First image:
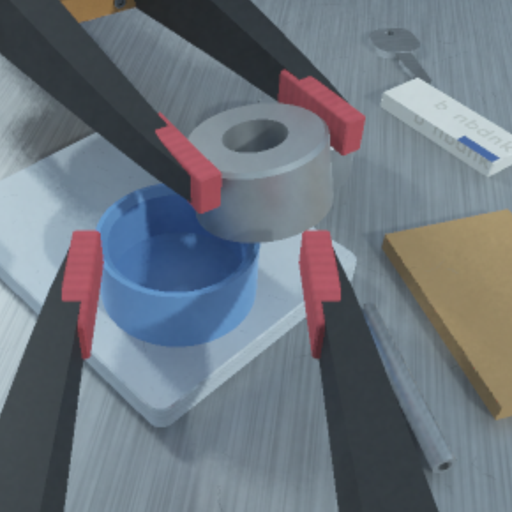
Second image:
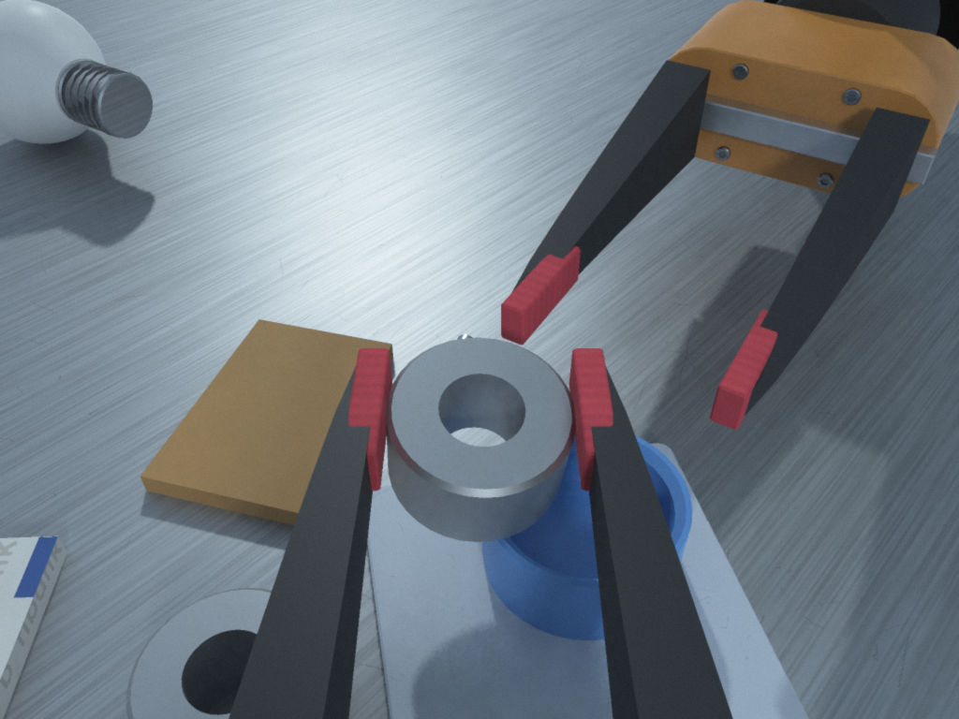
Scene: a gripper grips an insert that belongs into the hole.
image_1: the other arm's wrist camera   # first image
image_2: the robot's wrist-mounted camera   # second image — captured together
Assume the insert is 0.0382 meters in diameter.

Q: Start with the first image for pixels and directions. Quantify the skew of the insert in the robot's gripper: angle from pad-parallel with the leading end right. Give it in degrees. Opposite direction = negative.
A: +4
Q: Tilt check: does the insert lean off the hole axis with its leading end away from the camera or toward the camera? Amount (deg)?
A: 7 degrees toward
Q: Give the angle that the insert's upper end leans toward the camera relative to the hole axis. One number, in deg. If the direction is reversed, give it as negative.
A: -7
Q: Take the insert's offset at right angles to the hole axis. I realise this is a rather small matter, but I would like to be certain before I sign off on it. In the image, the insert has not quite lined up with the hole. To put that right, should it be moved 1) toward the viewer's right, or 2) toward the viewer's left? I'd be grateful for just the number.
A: 2
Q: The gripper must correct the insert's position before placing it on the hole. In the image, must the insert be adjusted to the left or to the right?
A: To the left
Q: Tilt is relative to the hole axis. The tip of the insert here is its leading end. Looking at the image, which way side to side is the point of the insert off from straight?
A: Right
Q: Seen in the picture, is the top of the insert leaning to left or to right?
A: left
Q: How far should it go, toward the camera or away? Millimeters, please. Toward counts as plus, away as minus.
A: +9 mm
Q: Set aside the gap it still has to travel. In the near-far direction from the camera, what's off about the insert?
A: It's too far from the camera.
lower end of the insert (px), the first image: [263, 201]
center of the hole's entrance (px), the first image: [177, 235]
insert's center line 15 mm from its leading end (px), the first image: [257, 154]
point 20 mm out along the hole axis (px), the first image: [176, 178]
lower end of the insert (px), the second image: [475, 461]
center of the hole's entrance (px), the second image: [586, 497]
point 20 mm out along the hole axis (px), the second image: [595, 434]
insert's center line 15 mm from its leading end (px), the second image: [480, 424]
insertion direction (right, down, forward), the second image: [0.00, 0.74, 0.68]
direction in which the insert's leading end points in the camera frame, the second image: [-0.07, 0.59, 0.80]
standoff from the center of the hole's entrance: 6 mm
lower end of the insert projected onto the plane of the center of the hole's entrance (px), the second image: [475, 477]
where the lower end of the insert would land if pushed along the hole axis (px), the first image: [262, 215]
